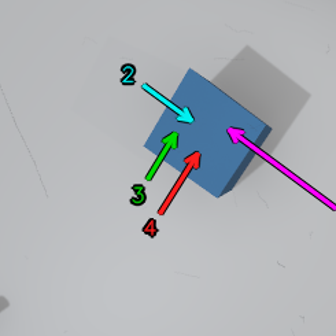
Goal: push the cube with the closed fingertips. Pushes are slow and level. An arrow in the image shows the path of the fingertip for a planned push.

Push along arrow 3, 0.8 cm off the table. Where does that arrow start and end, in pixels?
From (148, 178) to (174, 134)

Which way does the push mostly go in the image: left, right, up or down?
up

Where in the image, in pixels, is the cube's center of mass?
(213, 136)

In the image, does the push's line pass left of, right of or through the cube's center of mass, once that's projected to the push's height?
Left of it

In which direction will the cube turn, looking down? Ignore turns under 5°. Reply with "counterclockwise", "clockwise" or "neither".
clockwise
